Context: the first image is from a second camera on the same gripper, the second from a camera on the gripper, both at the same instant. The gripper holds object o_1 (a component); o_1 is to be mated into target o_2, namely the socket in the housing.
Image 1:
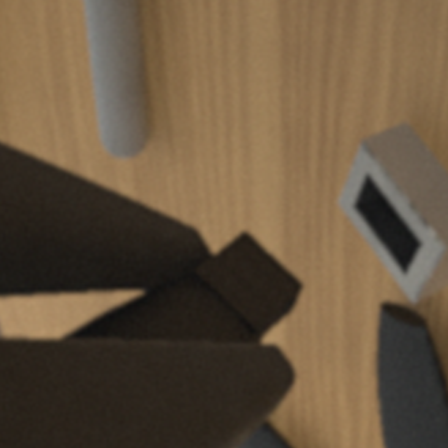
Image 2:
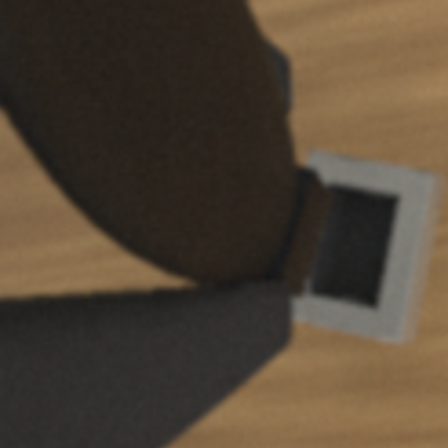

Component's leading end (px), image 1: x=271, y=268
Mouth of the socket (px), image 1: x=386, y=224
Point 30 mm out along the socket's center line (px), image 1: x=181, y=325
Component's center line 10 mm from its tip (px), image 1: x=211, y=319
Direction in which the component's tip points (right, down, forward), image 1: [0.60, -0.60, 0.52]
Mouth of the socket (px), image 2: x=353, y=245
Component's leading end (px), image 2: x=290, y=242
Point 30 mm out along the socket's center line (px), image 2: x=267, y=231
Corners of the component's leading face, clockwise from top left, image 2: x=278, y=187, x=332, y=200, x=303, y=298, x=248, y=284
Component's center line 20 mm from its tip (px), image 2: x=230, y=170
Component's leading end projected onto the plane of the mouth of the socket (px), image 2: x=337, y=248
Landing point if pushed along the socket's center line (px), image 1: x=386, y=213
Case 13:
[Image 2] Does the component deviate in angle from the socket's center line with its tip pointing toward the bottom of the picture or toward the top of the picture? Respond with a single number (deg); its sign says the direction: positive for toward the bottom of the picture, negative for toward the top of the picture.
13
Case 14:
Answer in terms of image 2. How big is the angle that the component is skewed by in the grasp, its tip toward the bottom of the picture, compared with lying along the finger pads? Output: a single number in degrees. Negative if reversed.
17
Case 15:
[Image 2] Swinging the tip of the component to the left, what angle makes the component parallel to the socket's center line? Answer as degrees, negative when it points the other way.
-2
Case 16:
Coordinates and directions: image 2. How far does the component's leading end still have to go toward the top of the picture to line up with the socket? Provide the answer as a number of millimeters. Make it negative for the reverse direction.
0
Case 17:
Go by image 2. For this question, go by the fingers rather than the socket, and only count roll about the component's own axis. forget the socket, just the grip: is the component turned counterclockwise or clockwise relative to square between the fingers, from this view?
clockwise
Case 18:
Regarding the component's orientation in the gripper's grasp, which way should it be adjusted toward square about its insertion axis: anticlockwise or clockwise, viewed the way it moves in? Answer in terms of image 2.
Anticlockwise
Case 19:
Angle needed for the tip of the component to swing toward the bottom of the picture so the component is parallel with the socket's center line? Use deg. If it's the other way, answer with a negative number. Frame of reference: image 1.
12
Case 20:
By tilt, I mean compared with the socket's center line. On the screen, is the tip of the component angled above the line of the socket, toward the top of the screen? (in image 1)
Yes
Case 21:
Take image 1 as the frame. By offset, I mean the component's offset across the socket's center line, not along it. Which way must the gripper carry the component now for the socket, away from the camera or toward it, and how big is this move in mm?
Away from the camera, 1 mm.
